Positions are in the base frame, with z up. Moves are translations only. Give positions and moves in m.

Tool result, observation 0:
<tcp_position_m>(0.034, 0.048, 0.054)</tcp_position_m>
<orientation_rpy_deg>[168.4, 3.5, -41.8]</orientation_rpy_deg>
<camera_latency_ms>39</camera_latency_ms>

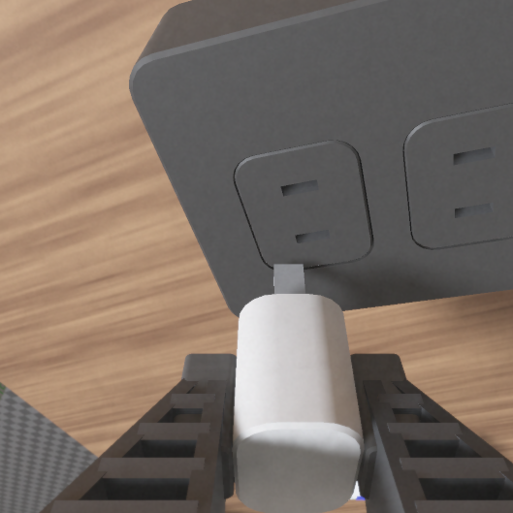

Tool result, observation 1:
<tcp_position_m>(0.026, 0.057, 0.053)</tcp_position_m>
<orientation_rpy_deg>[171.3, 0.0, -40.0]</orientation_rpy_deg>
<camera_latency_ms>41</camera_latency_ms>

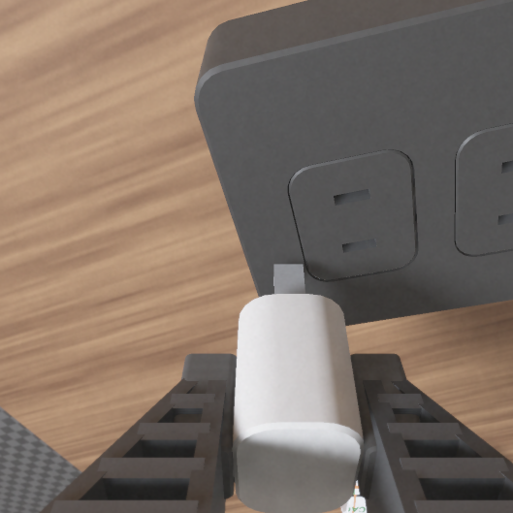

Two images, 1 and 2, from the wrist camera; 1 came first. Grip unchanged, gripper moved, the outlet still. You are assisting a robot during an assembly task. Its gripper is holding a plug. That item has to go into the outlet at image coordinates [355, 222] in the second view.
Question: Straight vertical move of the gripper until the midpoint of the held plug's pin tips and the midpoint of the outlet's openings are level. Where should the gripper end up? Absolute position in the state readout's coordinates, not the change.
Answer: (0.026, 0.057, 0.051)
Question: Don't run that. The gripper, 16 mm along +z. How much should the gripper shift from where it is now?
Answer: (0.000, 0.000, 0.016)
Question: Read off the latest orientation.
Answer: [171.3, 0.0, -40.0]
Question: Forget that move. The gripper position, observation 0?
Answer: (0.034, 0.048, 0.054)
